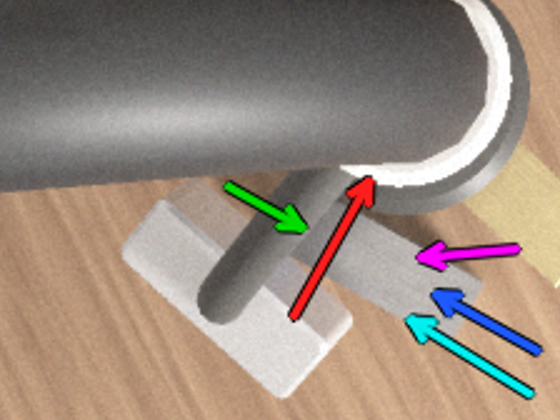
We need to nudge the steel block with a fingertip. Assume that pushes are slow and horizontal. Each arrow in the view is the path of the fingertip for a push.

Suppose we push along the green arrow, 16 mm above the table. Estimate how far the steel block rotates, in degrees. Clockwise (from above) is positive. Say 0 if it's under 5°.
0
